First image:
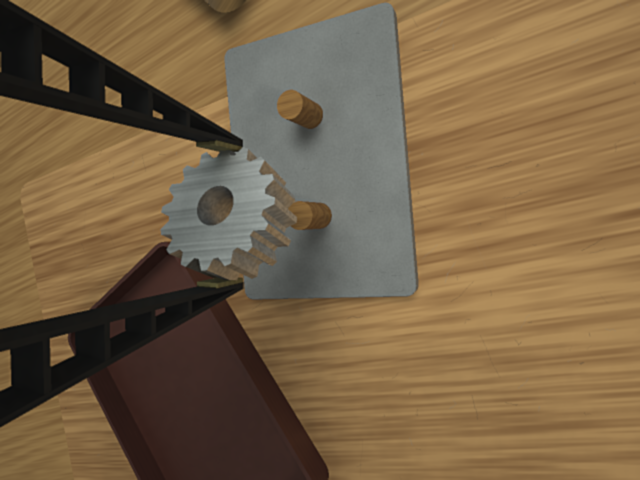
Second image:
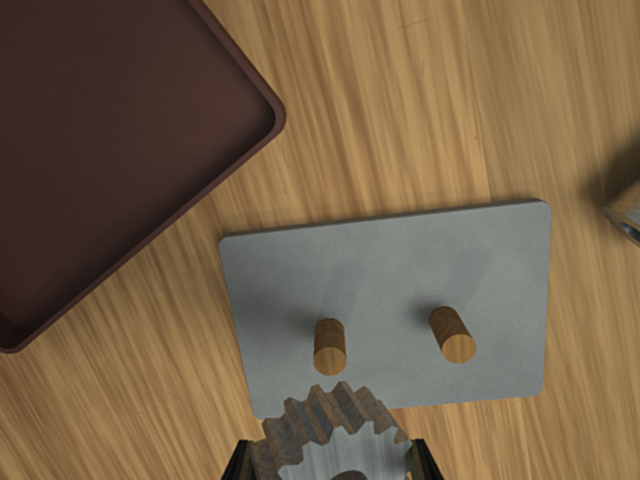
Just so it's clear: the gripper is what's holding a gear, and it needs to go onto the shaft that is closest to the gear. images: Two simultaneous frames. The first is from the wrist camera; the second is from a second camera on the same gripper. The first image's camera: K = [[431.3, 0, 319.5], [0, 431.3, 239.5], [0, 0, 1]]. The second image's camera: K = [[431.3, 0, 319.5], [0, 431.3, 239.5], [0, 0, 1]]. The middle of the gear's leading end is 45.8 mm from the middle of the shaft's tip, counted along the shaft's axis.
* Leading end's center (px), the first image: [241, 223]
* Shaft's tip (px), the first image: [299, 215]
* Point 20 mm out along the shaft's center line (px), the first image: [278, 215]
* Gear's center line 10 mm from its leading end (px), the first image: [227, 213]
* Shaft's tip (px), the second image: [329, 361]
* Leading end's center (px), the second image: [321, 445]
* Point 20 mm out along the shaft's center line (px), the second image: [330, 393]
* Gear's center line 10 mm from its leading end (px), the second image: [333, 470]
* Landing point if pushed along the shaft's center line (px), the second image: [322, 358]
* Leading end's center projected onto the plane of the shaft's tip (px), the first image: [296, 222]
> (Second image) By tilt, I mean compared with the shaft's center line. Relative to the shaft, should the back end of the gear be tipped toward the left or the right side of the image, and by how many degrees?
Toward the left side, 21.0 degrees
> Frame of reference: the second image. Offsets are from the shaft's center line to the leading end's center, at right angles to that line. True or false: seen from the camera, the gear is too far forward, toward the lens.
True
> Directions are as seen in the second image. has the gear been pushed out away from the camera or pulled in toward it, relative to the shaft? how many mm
pulled in toward the camera, 1.4 mm
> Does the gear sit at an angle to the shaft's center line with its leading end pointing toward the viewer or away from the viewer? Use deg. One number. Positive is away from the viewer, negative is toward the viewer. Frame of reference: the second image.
-0.6
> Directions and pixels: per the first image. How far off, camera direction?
1.5 mm too far from the camera.
